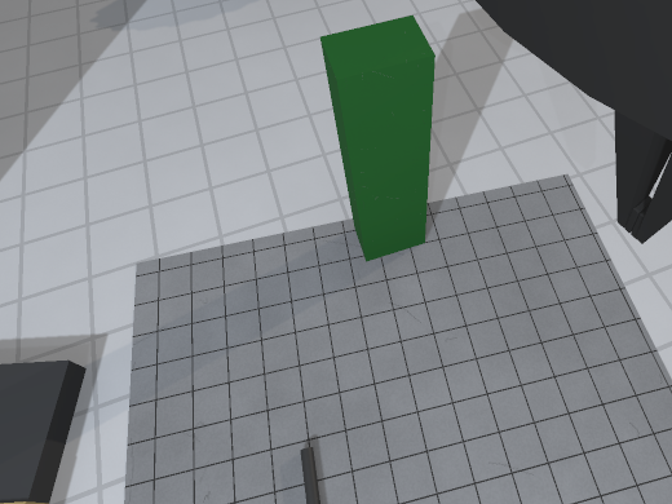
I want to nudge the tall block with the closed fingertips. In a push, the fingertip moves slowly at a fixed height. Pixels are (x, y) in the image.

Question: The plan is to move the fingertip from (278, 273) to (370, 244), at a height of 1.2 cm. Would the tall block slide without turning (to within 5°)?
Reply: No.
